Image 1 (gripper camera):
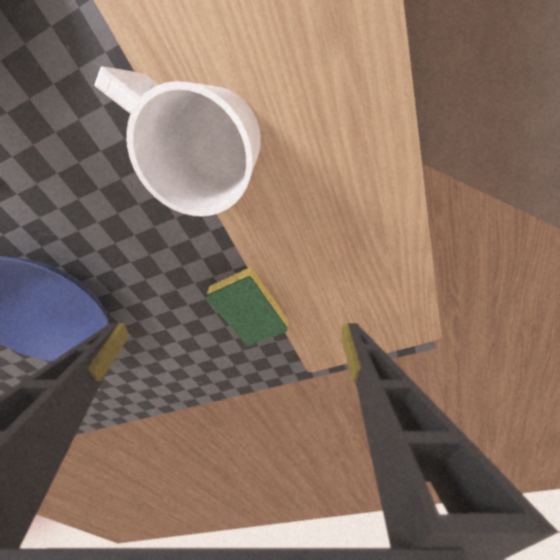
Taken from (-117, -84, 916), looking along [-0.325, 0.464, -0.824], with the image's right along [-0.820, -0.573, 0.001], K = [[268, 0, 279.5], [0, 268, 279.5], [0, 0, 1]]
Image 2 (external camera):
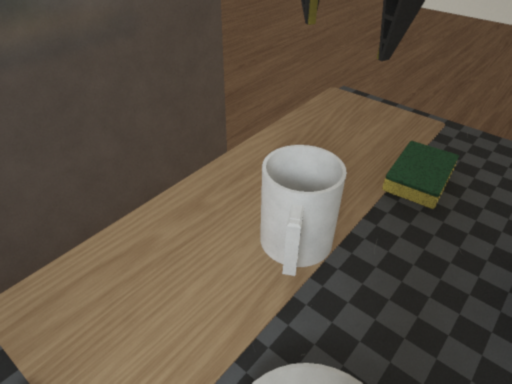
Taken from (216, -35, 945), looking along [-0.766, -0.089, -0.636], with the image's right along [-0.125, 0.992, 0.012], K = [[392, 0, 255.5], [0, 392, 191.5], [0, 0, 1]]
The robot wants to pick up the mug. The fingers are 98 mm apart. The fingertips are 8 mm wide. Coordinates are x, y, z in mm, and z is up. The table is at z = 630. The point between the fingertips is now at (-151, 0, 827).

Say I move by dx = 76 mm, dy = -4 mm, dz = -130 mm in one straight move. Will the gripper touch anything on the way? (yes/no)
yes

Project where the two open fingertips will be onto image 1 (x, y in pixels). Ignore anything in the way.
(108, 162) and (237, 163)

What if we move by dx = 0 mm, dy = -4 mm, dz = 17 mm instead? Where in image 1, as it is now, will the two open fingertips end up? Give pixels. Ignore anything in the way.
(110, 354) and (356, 354)

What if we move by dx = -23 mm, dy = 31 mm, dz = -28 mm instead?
(170, 342) and (327, 342)

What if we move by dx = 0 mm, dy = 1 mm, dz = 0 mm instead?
(126, 330) and (340, 330)

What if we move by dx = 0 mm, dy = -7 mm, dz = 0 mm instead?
(132, 319) and (352, 319)
